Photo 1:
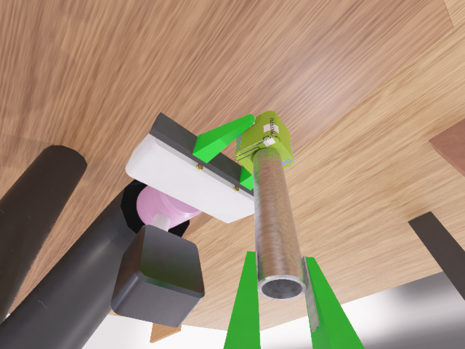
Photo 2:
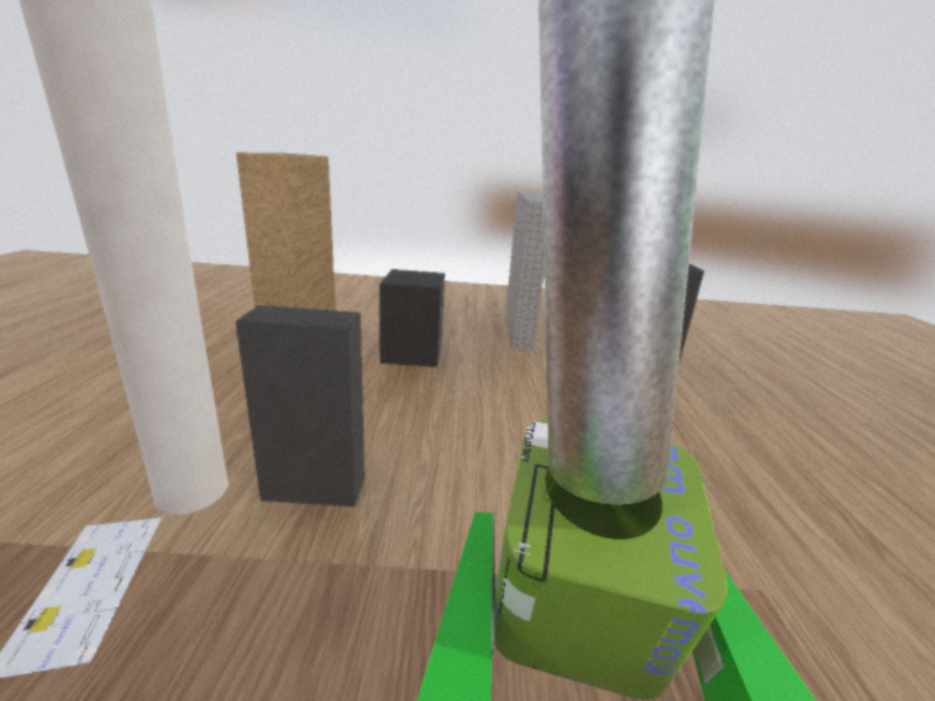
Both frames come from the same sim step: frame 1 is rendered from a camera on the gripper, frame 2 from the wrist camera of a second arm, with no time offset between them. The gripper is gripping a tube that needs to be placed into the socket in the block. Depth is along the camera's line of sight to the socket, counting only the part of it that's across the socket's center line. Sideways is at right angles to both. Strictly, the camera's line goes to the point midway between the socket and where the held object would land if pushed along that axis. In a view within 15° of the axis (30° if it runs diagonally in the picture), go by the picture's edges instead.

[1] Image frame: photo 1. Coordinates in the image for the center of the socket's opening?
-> [264, 157]
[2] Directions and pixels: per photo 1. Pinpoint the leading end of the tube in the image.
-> [267, 160]
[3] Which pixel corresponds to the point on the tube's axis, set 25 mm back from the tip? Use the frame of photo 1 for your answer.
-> [270, 189]
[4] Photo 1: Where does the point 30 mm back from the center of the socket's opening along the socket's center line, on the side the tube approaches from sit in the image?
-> [265, 202]
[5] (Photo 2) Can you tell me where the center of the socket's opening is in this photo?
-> [602, 488]
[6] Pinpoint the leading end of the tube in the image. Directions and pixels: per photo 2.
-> [605, 464]
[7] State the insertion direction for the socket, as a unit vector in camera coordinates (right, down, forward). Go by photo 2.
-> [-0.06, 0.84, 0.54]
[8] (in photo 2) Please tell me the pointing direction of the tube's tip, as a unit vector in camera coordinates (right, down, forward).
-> [0.08, 0.92, 0.38]
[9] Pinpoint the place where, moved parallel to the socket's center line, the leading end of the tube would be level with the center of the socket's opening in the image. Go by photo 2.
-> [601, 479]
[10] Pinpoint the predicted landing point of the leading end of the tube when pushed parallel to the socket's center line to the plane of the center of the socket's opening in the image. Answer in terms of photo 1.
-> [266, 156]
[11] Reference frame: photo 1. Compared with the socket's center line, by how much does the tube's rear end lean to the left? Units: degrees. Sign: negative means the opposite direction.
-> -2
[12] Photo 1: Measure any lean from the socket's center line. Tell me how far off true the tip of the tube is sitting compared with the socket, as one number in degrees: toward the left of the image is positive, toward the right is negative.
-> 2°
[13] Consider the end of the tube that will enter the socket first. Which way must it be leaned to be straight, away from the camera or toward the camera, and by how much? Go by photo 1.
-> Toward the camera, 13°
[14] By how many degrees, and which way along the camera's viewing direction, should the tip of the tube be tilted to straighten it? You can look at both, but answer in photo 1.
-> 13° toward the camera
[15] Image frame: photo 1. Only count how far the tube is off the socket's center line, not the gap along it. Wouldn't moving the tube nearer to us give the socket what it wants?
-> No
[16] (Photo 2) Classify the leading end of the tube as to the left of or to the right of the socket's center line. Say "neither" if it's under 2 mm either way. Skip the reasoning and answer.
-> neither
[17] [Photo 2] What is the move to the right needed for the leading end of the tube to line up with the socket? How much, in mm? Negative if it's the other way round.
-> 0.5
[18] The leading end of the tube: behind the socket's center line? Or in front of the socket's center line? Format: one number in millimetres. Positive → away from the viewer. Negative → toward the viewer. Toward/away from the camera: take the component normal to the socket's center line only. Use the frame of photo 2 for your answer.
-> 1.6
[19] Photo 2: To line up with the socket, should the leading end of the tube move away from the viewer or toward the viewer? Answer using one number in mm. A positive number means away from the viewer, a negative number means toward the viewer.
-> -1.6
